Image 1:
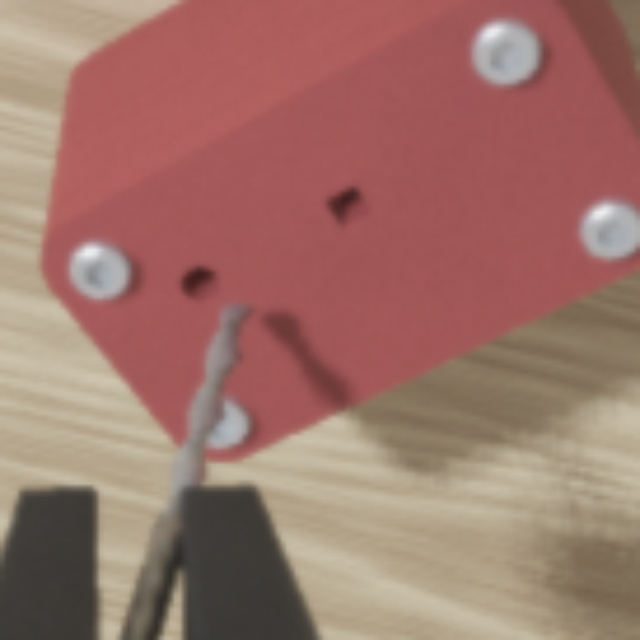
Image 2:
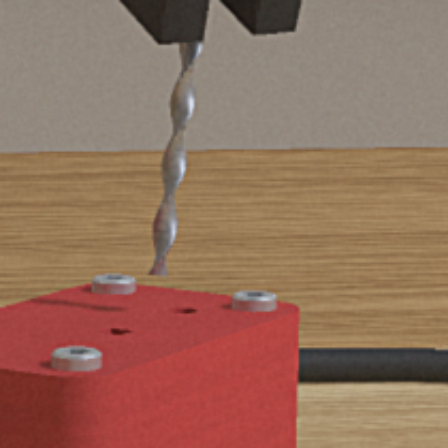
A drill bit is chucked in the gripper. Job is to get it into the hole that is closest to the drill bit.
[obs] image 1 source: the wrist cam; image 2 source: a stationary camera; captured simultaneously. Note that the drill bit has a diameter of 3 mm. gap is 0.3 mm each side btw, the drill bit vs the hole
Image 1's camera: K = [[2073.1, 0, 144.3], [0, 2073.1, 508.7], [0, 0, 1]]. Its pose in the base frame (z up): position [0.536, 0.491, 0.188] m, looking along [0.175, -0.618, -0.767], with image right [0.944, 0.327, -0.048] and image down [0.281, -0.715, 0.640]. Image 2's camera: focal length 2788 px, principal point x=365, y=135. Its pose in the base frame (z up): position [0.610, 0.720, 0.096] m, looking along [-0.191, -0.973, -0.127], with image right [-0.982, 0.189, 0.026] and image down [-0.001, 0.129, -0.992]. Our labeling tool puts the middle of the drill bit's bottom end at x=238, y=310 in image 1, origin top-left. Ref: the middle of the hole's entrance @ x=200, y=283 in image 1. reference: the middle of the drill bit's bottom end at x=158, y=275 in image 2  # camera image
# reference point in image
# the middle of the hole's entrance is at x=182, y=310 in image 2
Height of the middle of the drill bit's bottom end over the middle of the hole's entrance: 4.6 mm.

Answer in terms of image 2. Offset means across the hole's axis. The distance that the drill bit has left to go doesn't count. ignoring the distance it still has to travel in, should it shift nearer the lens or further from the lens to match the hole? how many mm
further from the lens, 2 mm

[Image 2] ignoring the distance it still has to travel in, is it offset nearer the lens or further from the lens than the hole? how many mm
nearer the lens, 2 mm

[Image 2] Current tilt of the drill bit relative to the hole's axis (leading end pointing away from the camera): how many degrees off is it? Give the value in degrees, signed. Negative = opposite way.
-7.2

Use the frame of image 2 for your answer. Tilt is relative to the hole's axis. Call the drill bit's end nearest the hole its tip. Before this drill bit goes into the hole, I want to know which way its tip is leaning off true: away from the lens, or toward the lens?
Toward the lens

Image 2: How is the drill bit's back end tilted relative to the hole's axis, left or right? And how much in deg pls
7.1° right

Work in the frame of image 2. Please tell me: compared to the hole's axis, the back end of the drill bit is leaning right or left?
right
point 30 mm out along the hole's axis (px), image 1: x=189, y=495
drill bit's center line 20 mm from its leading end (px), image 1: x=194, y=457
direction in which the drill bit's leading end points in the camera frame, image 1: [0.21, -0.67, 0.71]
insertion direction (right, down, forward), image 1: [0.05, -0.64, 0.77]
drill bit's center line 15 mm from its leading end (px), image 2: x=175, y=151
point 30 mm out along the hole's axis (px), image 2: x=186, y=63
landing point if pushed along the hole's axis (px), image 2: x=157, y=313
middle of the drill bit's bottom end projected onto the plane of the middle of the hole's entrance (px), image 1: x=239, y=281

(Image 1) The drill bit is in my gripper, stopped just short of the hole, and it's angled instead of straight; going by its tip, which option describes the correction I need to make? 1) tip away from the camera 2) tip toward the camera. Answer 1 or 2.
1

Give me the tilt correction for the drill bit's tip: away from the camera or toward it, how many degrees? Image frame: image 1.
Away from the camera, 3.4°
